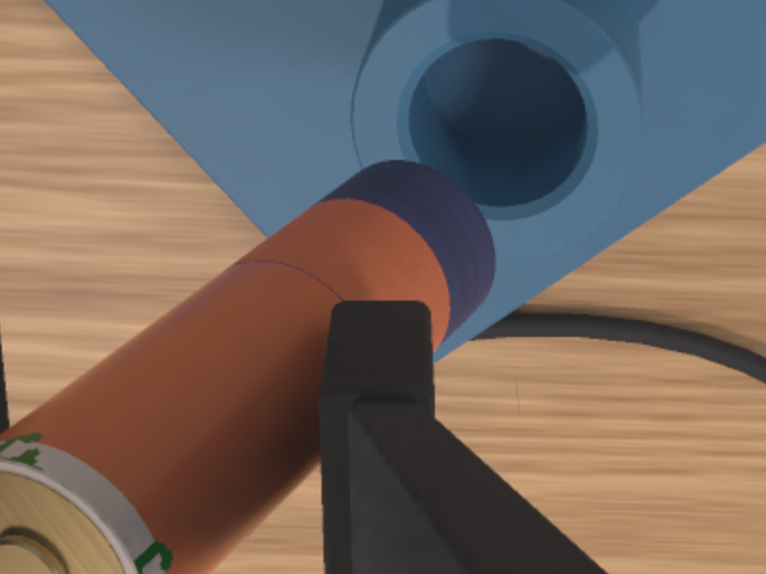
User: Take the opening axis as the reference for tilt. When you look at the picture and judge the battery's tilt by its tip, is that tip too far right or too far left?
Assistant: The tip is too far right.

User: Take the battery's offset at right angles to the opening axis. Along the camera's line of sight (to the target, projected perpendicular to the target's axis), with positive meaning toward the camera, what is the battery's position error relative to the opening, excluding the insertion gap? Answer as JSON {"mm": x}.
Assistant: {"mm": -4.5}

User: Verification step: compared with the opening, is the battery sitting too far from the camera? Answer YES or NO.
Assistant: YES

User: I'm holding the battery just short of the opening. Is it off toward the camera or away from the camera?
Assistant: It's off away from the camera.

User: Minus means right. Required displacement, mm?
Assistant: -7.4 mm

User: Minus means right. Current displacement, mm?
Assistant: 7.4 mm

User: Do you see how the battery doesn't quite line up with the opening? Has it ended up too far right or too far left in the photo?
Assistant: It's ended up too far left.
